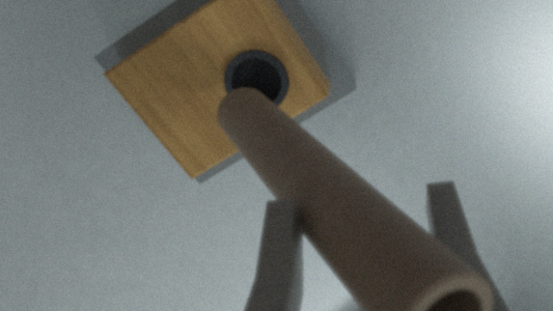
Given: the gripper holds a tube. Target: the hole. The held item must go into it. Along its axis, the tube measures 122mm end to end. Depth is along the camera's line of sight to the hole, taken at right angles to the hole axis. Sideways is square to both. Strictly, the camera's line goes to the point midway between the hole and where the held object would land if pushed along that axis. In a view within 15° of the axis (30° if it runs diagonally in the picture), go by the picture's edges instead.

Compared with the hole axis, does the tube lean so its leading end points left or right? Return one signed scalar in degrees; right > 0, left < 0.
-21
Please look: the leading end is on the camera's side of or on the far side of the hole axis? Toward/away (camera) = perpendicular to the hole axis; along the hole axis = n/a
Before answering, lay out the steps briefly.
Leading end at [244, 113], hole at [256, 82]
Gap along the axis ≈ 28.2 mm
Pushed straight in, it lands at [257, 91]
Its miss has a component of 6.8 px away from the camera
Scale that way ≈ 2.38 px/mm
Offset = 6.8 / 2.38 = 2.9 mm
=> far side
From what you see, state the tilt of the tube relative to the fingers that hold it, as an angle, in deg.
40
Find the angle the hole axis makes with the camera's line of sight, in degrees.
18
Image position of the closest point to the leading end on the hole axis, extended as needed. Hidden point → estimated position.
[242, 104]
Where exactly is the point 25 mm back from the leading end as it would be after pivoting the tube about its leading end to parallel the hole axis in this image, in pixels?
[228, 139]
